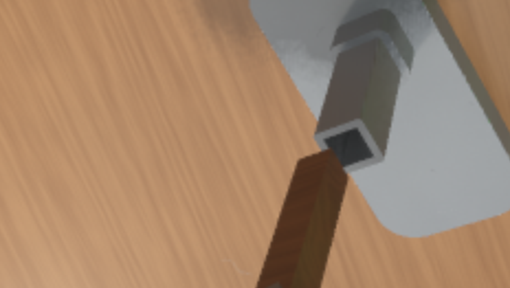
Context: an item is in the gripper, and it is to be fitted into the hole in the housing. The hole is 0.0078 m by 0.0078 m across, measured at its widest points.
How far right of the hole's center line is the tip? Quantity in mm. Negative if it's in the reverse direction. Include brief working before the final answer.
Tip at (323, 168), hole at (348, 148)
Gap along the axis ≈ 9.4 mm
Pushed straight in, it lands at (330, 142)
Its miss has a component of 19.1 px left
Scale that way ≈ 4.95 px/mm
Offset = 19.1 / 4.95 = 3.9 mm
So: -3.9
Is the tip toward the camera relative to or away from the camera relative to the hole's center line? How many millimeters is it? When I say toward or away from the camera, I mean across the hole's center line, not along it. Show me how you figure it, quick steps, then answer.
Tip at (323, 168), hole at (348, 148)
Gap along the axis ≈ 9.4 mm
Pushed straight in, it lands at (330, 142)
Its miss has a component of 0.4 px toward the camera
Scale that way ≈ 3.98 px/mm
Offset = 0.4 / 3.98 = 0.1 mm
So: Toward, 0.1 mm
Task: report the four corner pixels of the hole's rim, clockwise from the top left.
(322, 139), (356, 127), (374, 156), (340, 168)
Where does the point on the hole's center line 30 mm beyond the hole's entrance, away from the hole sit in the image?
(326, 236)
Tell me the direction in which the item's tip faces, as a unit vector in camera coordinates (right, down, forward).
[0.33, -0.49, 0.81]
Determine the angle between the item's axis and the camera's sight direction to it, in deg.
34 degrees
